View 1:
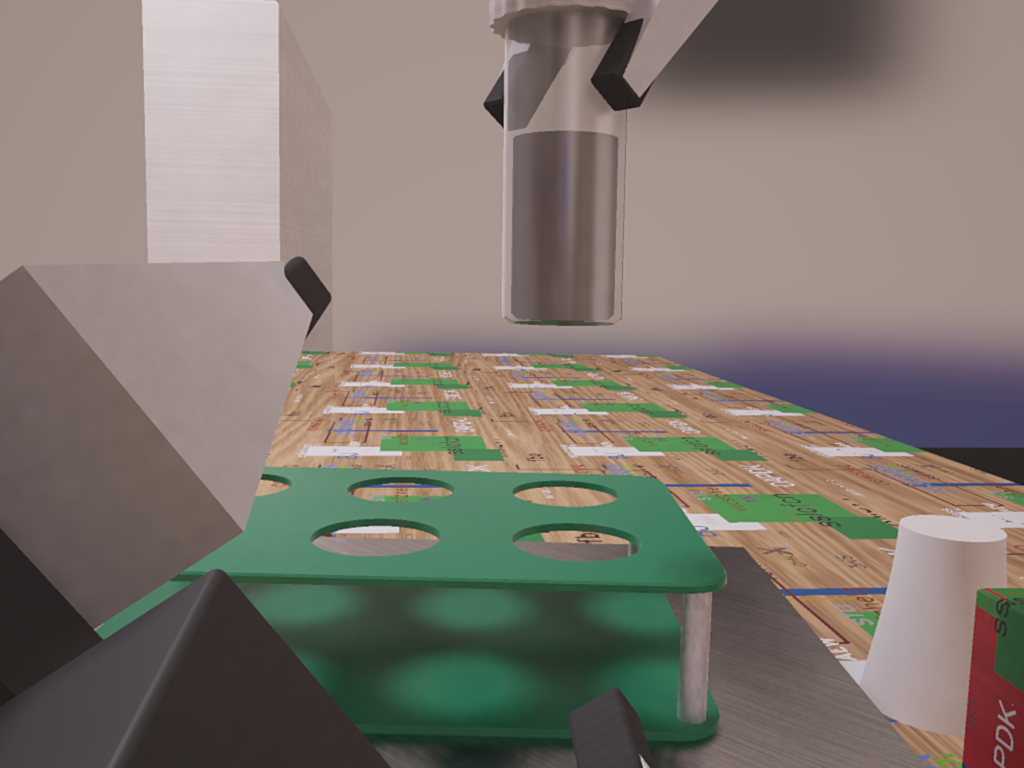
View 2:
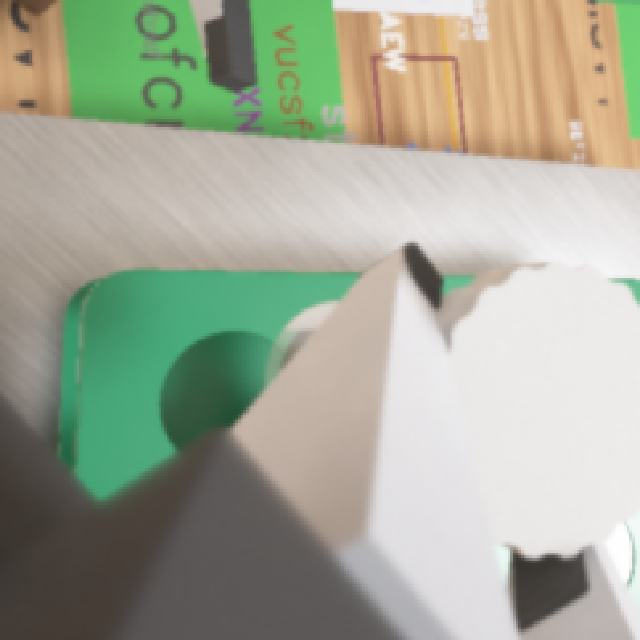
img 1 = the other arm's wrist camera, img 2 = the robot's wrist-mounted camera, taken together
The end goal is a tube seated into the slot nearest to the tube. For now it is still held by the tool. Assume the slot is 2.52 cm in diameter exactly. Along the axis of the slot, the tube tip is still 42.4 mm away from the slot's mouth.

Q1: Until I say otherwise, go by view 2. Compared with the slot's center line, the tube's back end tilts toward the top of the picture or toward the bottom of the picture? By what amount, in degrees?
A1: 0 degrees

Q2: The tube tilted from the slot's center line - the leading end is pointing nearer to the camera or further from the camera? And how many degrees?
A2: Nearer, 1 degree

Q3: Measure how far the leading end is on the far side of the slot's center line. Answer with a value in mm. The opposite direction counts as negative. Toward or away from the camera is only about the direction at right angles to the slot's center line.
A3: 3.1

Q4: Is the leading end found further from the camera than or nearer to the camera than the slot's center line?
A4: Further

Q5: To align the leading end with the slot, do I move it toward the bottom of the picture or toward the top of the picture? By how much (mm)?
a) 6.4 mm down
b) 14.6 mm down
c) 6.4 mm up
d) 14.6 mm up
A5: a

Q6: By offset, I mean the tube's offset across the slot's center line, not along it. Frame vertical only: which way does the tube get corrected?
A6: Toward the bottom
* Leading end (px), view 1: (562, 323)
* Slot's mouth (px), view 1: (576, 541)
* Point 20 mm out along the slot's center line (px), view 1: (579, 439)
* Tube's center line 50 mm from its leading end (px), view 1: (567, 39)
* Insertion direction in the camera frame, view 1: [-0.02, 0.99, 0.12]
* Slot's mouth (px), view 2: (232, 400)
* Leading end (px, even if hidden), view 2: (337, 377)
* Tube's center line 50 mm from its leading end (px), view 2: (513, 400)
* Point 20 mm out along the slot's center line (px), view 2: (263, 407)
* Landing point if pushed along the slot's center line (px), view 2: (257, 368)
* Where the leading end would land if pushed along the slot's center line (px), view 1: (555, 549)

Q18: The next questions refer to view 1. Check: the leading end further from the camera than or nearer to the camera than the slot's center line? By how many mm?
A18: Nearer, 5.9 mm

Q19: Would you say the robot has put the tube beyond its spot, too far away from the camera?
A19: No
